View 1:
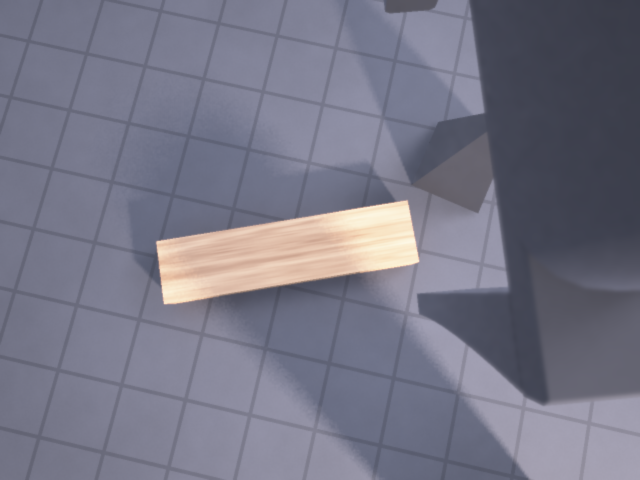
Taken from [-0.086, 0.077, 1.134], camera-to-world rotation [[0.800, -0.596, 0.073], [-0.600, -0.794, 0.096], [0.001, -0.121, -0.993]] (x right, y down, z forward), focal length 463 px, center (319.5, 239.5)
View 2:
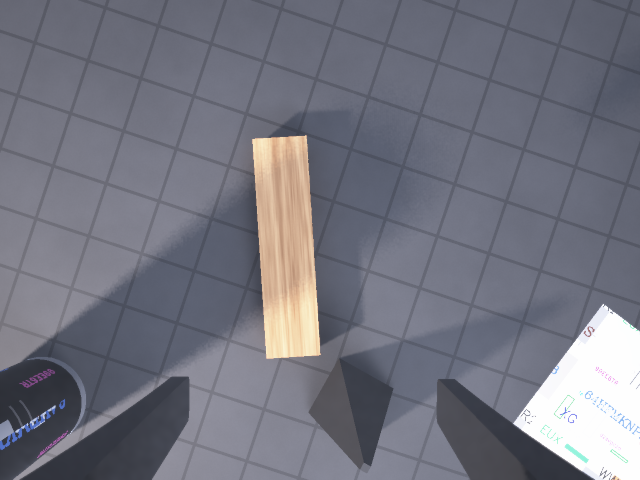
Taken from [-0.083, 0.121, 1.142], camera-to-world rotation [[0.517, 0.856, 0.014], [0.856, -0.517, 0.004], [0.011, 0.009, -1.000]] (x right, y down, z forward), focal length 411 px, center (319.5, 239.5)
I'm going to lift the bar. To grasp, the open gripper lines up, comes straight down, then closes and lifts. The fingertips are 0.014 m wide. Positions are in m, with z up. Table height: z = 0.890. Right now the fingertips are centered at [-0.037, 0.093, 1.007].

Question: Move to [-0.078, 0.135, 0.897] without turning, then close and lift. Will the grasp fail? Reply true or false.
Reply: true

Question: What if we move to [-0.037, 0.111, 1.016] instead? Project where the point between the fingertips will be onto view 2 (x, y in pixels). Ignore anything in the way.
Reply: [365, 379]

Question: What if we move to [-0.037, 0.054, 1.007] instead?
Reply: [213, 459]
